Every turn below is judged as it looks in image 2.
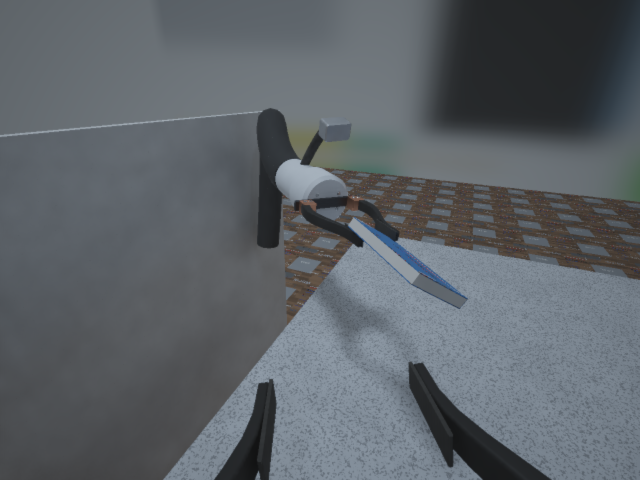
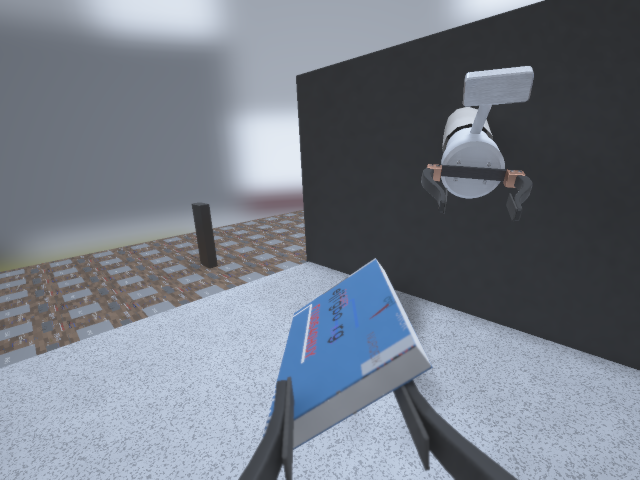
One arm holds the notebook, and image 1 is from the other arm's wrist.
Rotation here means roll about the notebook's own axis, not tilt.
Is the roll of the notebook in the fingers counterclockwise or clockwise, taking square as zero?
counterclockwise

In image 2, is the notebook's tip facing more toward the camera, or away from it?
away
